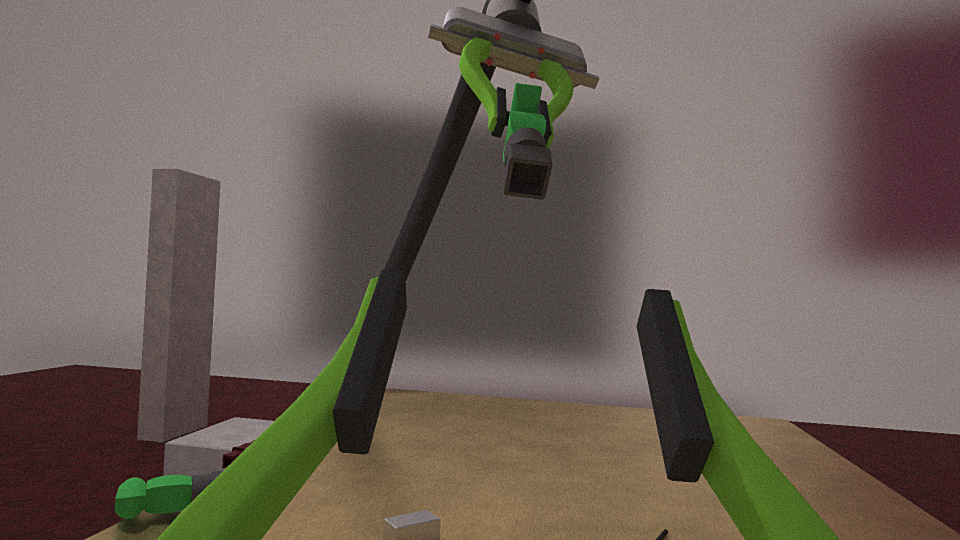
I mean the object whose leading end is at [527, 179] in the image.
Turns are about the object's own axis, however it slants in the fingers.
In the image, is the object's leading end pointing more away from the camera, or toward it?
toward

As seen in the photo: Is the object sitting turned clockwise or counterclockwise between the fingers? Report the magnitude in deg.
10° counterclockwise
